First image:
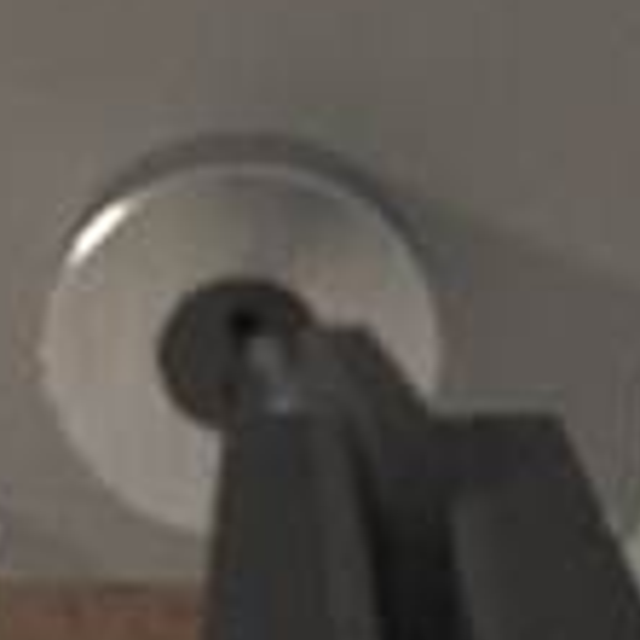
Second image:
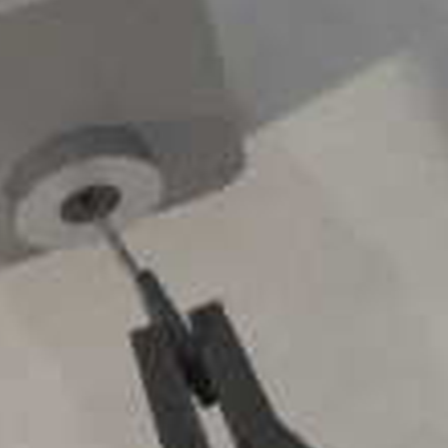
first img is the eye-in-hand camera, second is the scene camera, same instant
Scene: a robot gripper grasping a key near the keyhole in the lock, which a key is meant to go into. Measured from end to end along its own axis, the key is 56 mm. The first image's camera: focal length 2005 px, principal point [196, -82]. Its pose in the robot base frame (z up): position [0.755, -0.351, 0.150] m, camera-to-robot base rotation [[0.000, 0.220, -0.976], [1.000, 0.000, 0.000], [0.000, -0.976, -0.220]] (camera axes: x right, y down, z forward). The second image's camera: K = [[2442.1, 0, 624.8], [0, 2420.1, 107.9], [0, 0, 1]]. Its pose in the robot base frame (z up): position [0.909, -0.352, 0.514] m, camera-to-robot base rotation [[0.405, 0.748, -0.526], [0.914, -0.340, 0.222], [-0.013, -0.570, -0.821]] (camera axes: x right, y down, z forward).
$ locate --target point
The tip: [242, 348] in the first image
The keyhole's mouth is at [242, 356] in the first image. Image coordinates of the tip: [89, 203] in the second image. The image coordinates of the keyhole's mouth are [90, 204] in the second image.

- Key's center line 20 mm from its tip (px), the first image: [291, 439]
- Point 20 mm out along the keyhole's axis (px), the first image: [248, 482]
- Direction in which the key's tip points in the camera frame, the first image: [-0.15, -0.10, 0.98]
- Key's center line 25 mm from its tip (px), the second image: [139, 281]
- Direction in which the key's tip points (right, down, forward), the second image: [-0.53, -0.62, 0.58]
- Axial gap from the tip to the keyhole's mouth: 0.4 mm
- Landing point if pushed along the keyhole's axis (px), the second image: [89, 202]
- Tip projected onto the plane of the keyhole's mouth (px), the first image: [242, 346]

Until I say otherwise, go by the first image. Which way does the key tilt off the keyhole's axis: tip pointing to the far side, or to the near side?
Far side

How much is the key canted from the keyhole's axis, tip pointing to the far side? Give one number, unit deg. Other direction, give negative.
6

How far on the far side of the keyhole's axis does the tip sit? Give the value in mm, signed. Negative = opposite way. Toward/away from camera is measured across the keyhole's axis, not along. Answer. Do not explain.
-0.9

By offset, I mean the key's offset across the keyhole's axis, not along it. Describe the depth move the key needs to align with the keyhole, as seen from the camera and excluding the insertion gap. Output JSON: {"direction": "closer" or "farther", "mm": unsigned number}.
{"direction": "farther", "mm": 0.9}

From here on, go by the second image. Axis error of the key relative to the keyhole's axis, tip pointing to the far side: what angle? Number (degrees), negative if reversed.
7

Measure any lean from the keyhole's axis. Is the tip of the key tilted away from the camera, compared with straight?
Yes

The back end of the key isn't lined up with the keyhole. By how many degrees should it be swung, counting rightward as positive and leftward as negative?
-9°

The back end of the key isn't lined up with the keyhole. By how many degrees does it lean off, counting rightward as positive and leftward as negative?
+9°
